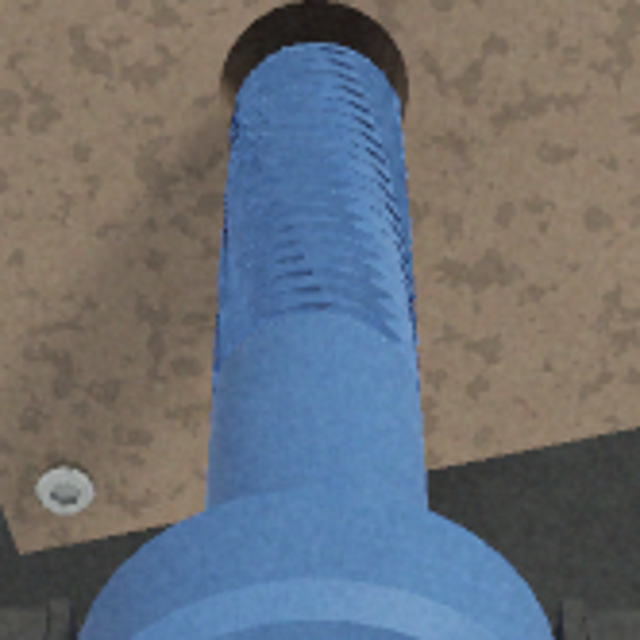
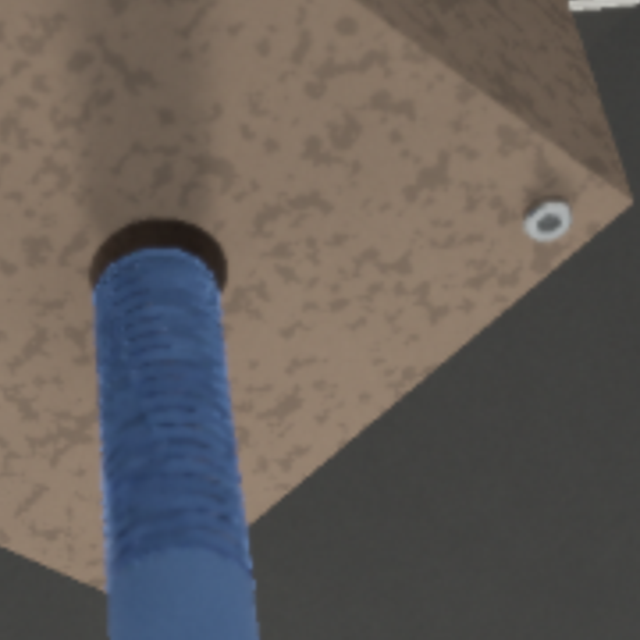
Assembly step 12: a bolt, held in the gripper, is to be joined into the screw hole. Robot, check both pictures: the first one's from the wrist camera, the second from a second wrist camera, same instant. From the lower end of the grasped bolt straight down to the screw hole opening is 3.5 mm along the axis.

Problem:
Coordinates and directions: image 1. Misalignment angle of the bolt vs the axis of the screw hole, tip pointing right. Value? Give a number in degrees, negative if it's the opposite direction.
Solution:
2
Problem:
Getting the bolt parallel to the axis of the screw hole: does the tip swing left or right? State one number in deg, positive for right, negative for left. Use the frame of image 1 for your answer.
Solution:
-2
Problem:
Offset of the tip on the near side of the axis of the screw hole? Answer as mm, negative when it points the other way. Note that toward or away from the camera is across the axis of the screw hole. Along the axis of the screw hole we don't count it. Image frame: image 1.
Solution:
-1
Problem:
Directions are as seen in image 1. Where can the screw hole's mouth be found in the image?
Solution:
[314, 91]
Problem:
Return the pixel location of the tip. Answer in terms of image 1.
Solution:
[316, 120]
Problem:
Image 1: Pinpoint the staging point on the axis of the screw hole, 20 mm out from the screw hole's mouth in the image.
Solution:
[323, 223]
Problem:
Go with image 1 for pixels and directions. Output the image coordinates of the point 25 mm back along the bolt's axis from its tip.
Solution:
[316, 300]
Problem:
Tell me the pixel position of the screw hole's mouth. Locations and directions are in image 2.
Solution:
[158, 274]
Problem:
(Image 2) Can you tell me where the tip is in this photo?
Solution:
[155, 296]
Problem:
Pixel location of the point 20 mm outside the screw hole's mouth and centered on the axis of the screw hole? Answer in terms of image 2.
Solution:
[166, 426]
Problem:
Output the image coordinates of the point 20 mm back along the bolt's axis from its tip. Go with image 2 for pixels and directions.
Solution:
[168, 447]
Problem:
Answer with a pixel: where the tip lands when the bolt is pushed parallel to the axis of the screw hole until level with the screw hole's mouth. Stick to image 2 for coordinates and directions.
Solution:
[154, 271]
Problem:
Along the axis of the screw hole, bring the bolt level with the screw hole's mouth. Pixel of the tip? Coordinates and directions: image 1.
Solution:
[314, 99]
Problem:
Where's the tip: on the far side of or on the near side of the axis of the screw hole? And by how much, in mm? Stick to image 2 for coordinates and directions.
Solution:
0 mm
